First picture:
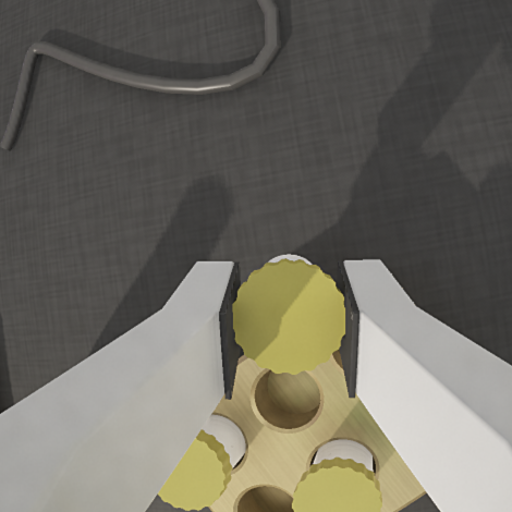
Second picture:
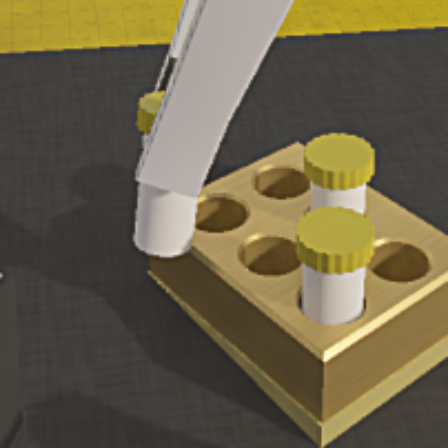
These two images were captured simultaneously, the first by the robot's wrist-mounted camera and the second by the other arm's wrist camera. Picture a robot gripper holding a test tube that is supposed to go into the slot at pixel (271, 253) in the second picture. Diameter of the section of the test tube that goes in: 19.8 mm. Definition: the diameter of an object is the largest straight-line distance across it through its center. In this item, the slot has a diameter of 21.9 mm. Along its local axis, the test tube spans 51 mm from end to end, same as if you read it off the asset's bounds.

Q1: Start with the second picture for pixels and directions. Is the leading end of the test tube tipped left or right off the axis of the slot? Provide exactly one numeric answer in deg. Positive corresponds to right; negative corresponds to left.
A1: -8.7
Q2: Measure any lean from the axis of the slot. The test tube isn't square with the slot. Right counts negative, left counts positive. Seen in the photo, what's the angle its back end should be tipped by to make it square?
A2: 8.7°
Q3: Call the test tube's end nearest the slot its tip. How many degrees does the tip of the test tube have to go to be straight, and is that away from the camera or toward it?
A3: 8.9°, away from the camera
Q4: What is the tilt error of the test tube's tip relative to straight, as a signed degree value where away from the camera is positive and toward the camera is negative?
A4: -8.9°
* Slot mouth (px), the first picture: [286, 398]
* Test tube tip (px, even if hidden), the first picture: [288, 285]
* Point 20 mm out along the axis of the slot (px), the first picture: [275, 413]
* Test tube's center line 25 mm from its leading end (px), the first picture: [289, 298]
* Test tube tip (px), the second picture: [163, 243]
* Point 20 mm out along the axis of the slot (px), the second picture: [271, 207]
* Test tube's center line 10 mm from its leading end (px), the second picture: [165, 218]
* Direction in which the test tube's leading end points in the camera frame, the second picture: [-0.14, 0.92, 0.37]
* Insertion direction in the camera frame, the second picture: [-0.01, 0.85, 0.53]
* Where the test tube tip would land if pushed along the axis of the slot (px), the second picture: [164, 255]
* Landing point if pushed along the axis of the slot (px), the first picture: [291, 285]
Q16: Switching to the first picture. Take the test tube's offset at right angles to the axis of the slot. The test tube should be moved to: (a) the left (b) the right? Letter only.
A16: a
